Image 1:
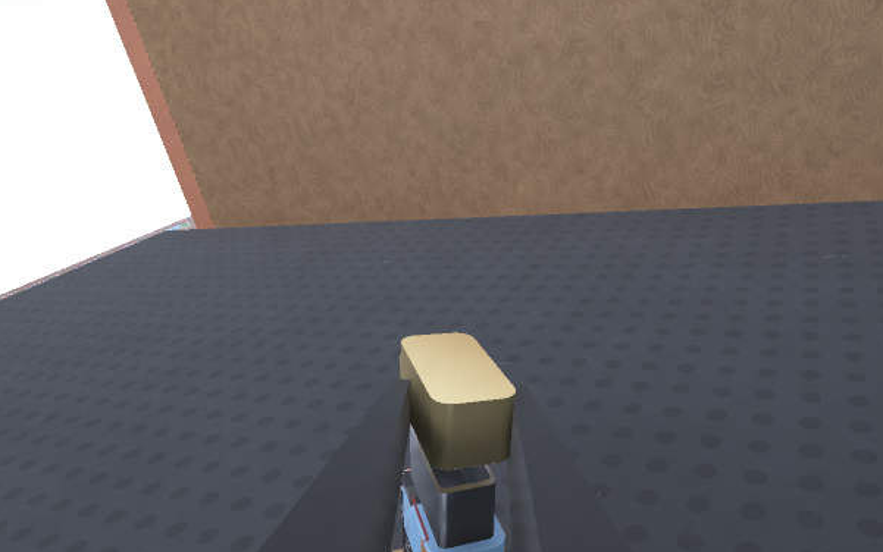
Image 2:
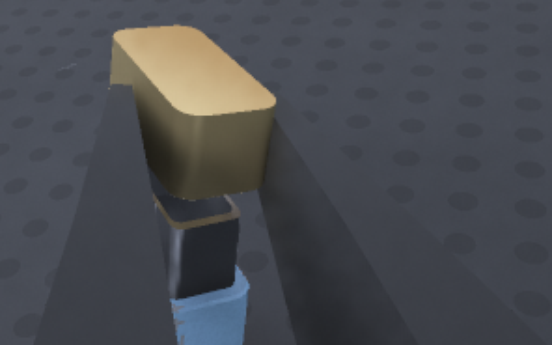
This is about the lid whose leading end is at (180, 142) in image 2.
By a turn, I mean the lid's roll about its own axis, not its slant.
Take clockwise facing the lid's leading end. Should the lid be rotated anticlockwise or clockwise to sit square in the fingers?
Anticlockwise
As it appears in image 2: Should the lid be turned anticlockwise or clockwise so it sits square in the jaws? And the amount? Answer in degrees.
Clockwise, 18°
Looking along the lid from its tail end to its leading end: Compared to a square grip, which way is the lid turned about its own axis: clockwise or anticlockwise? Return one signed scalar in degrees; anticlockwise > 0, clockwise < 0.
18
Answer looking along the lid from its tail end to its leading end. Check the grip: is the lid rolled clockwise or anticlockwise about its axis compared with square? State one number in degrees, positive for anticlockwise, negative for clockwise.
18
